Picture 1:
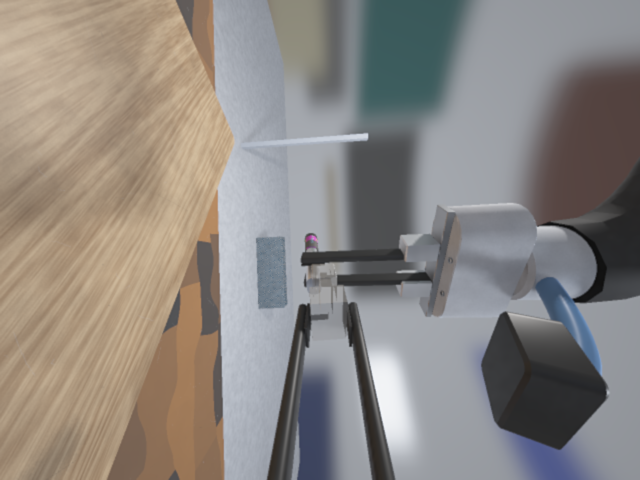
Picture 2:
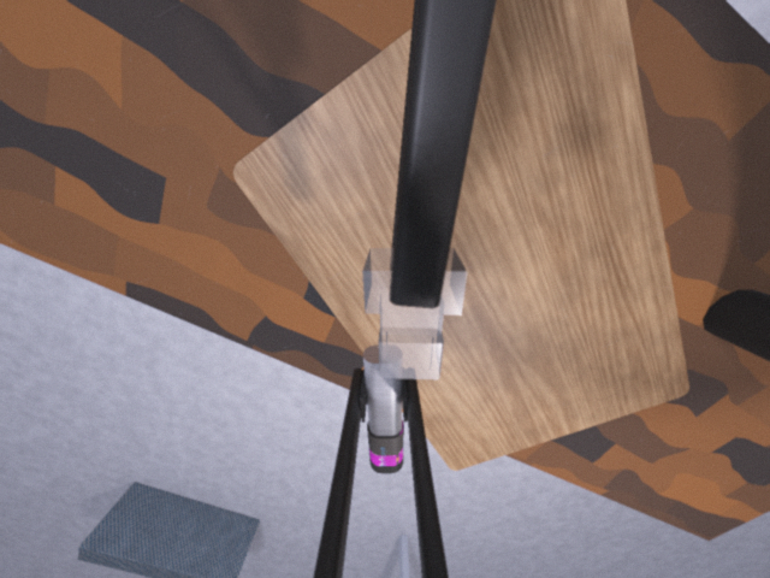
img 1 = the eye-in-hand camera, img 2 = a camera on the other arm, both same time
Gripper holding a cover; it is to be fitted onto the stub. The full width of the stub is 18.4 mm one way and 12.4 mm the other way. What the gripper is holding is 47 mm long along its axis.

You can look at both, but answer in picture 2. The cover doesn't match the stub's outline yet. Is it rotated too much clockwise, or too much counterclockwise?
It's rotated too much clockwise.
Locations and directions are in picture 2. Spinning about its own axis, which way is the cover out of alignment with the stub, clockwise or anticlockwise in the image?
It's out clockwise.
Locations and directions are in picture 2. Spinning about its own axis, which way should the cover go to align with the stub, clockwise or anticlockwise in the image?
It should go anticlockwise.
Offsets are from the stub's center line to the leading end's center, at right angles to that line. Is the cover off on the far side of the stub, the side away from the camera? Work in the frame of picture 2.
No
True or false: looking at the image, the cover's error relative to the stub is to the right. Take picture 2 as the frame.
True
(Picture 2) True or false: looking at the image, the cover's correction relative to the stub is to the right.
False
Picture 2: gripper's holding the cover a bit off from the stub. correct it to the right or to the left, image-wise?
to the left
